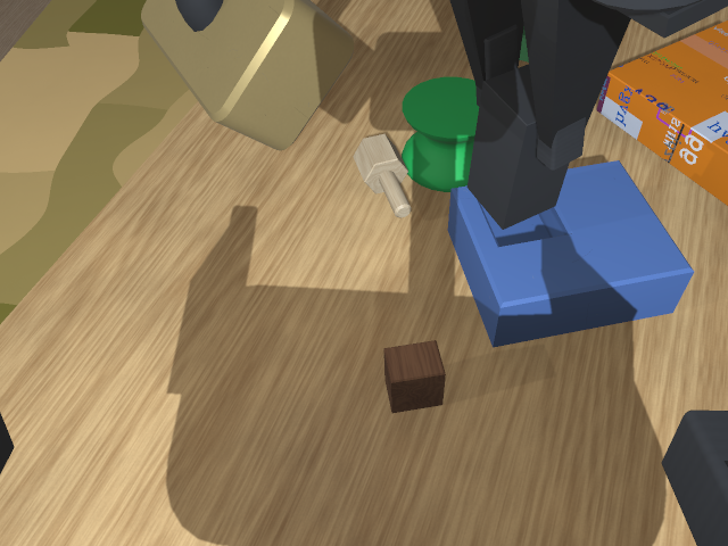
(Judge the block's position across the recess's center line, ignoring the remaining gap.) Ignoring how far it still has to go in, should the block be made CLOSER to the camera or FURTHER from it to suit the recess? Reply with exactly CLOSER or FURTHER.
FURTHER
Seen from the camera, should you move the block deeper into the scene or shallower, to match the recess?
Deeper
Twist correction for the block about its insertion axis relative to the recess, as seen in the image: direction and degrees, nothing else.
clockwise 16°
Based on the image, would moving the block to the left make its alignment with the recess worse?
Yes
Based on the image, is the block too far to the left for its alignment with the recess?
Yes
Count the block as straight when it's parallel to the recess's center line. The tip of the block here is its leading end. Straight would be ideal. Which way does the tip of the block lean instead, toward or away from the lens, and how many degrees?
Away from the lens, 4°
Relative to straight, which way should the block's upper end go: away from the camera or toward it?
Its upper end should go away from the camera.
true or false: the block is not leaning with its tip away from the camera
false
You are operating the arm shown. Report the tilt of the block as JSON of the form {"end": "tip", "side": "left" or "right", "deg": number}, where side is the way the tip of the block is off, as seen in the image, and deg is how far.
{"end": "tip", "side": "left", "deg": 2}
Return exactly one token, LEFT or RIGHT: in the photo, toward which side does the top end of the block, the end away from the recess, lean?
RIGHT
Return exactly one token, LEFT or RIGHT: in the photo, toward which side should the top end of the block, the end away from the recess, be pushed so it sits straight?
LEFT
